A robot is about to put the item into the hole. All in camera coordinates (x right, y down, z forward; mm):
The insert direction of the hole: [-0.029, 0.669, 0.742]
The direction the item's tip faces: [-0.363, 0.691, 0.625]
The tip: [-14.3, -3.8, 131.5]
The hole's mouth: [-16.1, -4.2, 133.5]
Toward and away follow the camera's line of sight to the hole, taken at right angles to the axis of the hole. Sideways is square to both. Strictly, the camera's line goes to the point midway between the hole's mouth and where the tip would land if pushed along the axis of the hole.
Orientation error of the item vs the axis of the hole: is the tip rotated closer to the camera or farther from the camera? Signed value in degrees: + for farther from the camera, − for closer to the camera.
-3

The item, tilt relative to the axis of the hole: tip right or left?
Left

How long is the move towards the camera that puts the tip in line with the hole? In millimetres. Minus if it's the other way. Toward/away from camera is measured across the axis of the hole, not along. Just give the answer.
-1.9

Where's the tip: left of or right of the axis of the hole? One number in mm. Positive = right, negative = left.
1.6
